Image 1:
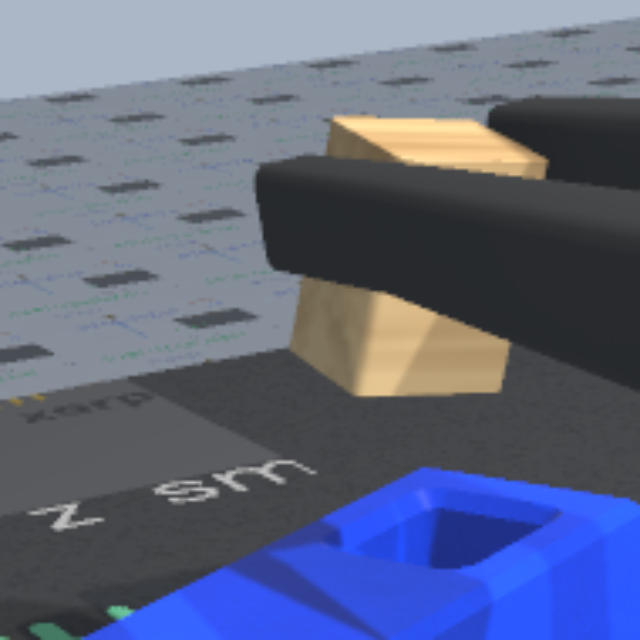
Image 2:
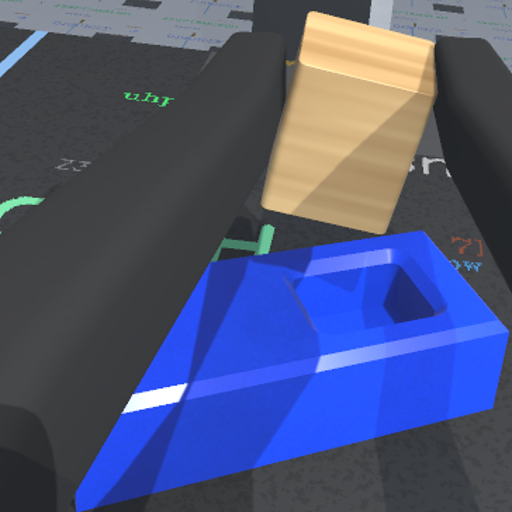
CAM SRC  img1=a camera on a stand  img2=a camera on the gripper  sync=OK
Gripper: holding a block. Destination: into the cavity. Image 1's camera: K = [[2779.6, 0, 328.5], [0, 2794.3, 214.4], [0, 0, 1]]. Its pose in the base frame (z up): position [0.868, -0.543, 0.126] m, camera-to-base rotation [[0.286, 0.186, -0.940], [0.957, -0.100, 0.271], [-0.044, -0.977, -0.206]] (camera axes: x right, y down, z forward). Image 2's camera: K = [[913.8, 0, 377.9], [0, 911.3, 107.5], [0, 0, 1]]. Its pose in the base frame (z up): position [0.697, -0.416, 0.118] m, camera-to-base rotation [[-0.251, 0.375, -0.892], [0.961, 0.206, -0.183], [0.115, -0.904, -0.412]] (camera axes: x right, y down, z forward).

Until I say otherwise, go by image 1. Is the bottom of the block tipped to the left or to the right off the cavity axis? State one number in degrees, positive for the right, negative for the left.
-12.8

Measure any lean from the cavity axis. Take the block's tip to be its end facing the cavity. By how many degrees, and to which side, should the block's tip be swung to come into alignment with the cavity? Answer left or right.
12.8 degrees, right

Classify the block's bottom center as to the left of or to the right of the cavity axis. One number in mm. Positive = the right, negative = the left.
-5

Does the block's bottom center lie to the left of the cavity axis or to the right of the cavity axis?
left

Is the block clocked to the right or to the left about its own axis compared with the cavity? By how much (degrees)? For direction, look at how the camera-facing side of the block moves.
24.1° left

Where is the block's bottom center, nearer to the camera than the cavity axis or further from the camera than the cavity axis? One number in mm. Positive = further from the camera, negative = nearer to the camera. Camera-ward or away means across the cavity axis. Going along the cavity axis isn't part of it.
-8

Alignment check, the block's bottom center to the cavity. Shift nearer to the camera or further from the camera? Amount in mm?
8 mm further

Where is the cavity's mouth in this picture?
x=442, y=526

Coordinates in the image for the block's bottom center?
x=394, y=369

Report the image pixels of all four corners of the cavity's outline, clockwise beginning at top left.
x=330, y=543, x=430, y=491, x=552, y=511, x=455, y=565

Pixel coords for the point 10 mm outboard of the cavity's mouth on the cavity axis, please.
x=439, y=447

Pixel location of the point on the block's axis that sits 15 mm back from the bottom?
x=418, y=248

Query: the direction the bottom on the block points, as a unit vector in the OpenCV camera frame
[-0.18, 0.95, 0.27]

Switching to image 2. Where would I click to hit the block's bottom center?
x=326, y=190

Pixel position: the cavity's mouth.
x=364, y=288

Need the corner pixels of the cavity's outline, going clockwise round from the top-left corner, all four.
x=289, y=270, x=398, y=253, x=440, y=307, x=324, y=329

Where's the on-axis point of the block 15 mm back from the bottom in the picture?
x=349, y=120

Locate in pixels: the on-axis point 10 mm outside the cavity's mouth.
x=370, y=242

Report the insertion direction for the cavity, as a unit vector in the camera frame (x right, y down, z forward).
[-0.12, 0.90, 0.41]

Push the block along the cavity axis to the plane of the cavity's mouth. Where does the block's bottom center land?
x=315, y=298

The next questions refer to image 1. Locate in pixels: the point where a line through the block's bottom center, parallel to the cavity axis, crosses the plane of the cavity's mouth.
x=401, y=550

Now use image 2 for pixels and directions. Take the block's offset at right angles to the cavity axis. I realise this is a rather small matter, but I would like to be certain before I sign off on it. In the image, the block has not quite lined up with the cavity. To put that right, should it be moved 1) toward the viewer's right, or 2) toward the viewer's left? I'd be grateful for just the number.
1

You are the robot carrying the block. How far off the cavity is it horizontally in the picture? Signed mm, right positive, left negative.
-8 mm
